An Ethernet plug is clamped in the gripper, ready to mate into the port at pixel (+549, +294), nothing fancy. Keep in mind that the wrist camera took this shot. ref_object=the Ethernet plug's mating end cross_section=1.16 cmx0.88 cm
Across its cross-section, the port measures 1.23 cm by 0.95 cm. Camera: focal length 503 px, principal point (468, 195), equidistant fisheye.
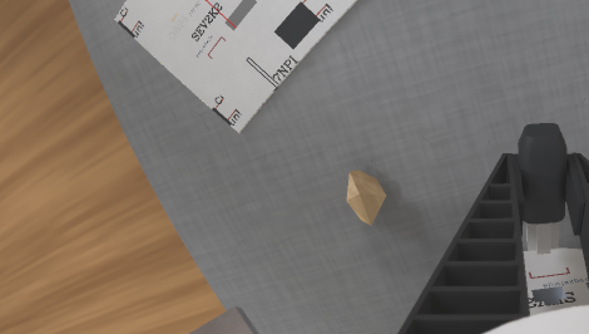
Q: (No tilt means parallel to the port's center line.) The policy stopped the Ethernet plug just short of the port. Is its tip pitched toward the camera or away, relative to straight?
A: Its tip is pitched away from the camera.

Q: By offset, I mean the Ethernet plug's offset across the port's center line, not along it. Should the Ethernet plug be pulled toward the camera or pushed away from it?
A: pulled

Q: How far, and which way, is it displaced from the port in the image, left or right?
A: 2.8 mm left

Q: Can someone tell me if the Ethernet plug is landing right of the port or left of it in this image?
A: It's landing left of it.

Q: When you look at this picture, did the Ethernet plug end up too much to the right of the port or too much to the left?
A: left

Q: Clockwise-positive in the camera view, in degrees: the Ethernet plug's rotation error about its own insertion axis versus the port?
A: 6°
